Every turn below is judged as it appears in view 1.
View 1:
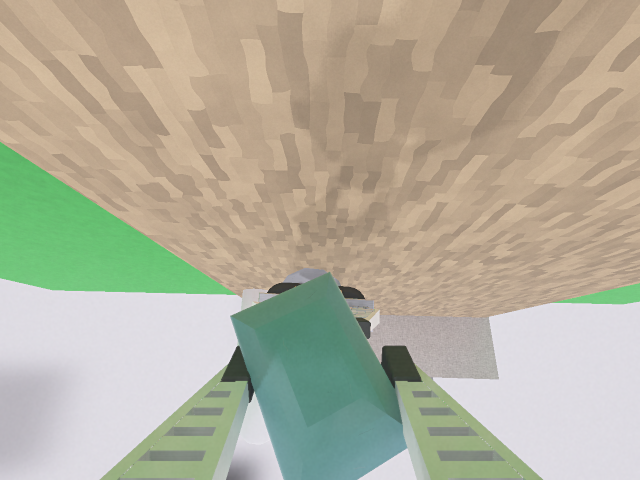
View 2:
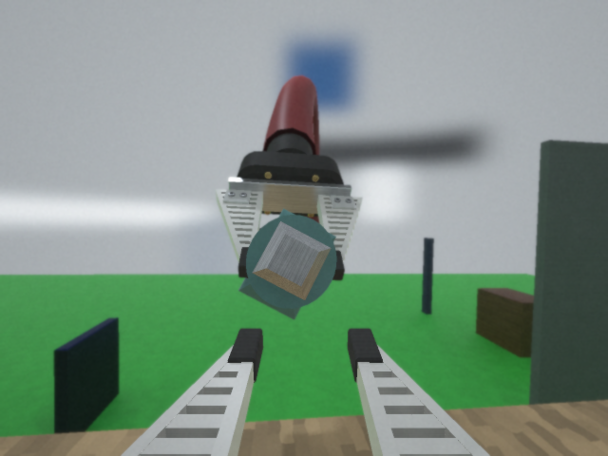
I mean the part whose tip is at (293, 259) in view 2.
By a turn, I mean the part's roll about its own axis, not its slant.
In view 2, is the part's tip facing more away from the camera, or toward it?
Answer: Toward
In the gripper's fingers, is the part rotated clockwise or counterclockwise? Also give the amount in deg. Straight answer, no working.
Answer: Counterclockwise, 26°
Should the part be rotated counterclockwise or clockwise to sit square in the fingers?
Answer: Clockwise
